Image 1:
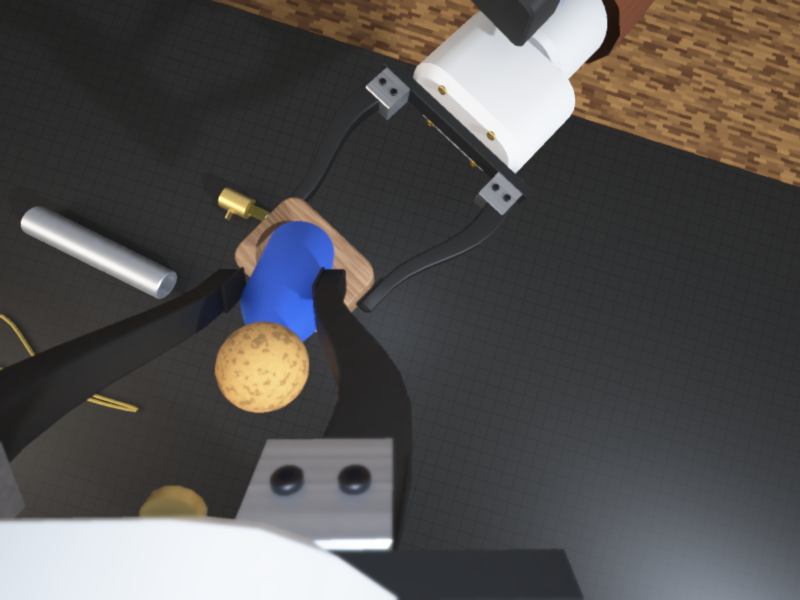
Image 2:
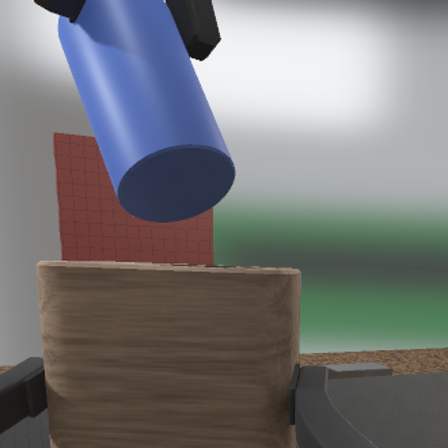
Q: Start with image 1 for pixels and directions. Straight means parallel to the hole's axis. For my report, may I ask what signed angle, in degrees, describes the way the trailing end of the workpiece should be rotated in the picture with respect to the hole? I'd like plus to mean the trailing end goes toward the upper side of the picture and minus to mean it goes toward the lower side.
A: +34°
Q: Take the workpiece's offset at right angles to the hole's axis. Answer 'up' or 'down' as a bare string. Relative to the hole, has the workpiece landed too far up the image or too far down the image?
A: down
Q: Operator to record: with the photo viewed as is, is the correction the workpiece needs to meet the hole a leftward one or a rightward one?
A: Leftward
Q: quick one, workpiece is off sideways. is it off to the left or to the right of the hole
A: to the right
